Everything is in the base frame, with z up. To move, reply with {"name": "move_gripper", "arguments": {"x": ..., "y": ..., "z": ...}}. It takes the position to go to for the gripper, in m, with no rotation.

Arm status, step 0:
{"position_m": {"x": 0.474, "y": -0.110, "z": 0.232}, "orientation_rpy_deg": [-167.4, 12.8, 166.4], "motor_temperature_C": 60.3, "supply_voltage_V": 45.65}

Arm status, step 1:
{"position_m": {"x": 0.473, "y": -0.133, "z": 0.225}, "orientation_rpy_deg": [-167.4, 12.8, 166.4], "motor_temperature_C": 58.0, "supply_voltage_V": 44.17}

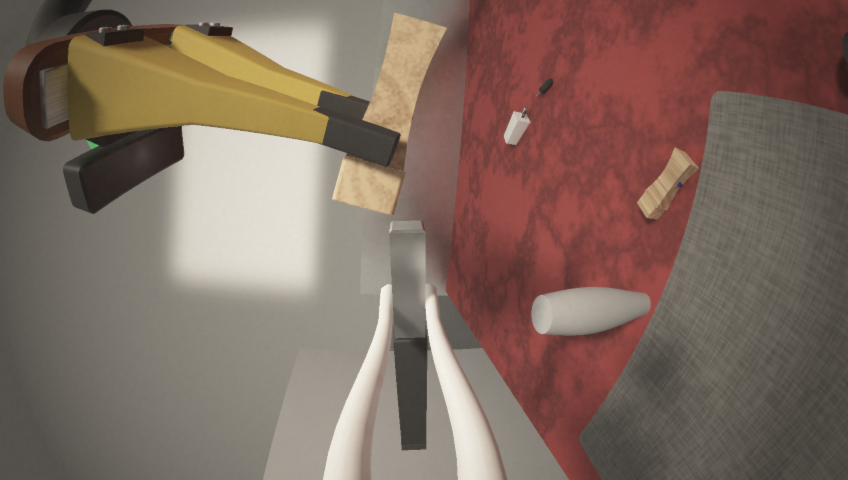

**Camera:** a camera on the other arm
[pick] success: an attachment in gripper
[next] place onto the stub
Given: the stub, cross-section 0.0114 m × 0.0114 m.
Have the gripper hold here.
{"name": "move_gripper", "arguments": {"x": 0.473, "y": -0.133, "z": 0.225}}
